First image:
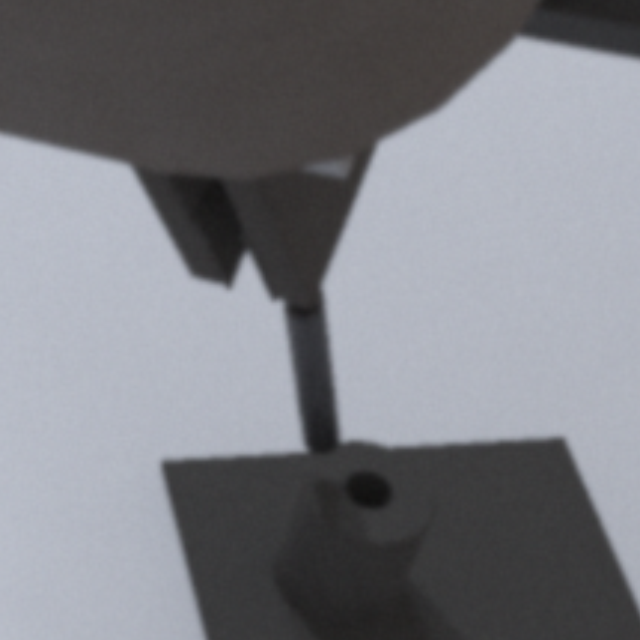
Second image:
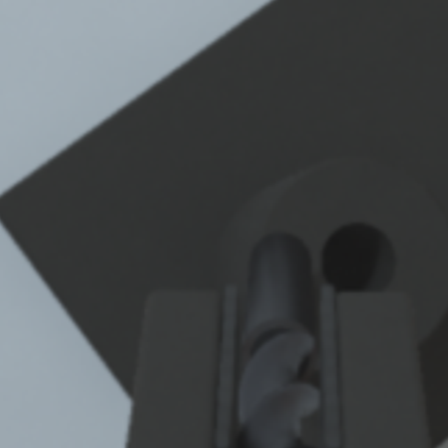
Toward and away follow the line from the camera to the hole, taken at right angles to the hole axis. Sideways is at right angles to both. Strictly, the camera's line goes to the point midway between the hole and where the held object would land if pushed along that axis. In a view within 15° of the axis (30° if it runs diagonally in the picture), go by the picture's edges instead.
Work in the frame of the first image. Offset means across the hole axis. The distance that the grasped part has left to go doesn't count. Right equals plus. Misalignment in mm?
-9 mm
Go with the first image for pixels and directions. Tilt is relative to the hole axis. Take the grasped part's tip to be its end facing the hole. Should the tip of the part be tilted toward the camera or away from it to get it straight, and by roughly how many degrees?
Toward the camera, 14.1°
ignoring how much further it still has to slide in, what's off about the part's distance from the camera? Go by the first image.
it's too far
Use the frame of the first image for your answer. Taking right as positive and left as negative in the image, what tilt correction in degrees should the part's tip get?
-13.3°
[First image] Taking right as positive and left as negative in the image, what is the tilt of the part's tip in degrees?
13.3°
